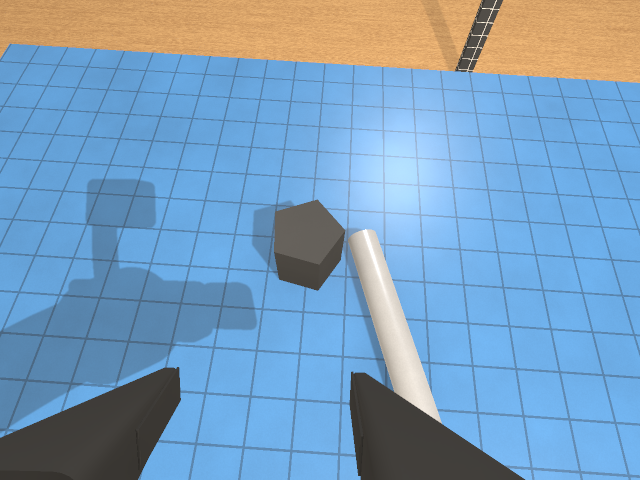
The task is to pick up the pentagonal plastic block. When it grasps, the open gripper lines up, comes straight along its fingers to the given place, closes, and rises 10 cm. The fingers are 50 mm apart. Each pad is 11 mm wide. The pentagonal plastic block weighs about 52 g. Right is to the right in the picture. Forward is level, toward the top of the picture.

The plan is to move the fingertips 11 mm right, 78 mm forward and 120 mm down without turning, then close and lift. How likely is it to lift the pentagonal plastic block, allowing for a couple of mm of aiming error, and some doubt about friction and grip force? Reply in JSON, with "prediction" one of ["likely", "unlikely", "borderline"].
{"prediction": "unlikely"}

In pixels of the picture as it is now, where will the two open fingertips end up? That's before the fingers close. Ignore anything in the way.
[270, 284] and [347, 287]

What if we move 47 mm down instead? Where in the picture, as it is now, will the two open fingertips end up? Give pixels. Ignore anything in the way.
[214, 401] and [339, 404]

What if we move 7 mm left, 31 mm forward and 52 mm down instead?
[210, 327] and [322, 330]

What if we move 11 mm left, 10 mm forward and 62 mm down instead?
[199, 381] and [312, 384]

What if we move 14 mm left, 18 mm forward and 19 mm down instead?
[163, 337] and [303, 341]
